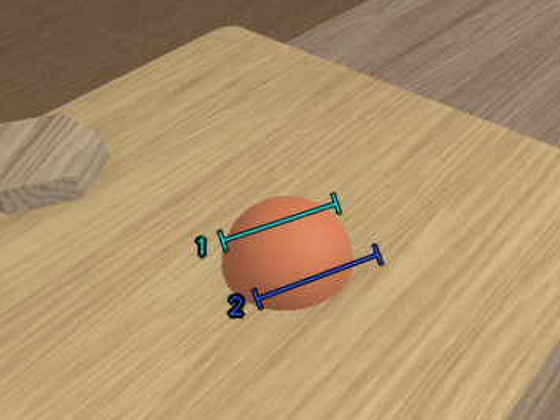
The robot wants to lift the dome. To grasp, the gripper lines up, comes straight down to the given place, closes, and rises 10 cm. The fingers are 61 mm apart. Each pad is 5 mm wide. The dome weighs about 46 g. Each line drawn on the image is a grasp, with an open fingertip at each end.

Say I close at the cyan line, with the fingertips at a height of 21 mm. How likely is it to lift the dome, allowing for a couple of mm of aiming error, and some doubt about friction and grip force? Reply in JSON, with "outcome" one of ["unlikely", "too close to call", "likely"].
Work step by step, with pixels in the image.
Open fingertips: (222, 240) and (336, 203)
Way in: clear.
The fingers overlap it by 12 mm from their tips.
They meet a corner or a slope.
That's too steep for friction to hold.
Answer: {"outcome": "unlikely"}
